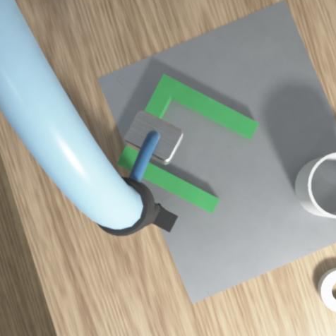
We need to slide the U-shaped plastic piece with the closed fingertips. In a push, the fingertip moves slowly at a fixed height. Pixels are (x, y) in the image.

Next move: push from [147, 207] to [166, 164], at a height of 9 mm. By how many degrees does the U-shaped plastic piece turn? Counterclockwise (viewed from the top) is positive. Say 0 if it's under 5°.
0

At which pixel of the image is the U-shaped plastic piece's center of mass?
[178, 139]

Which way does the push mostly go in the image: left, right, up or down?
up
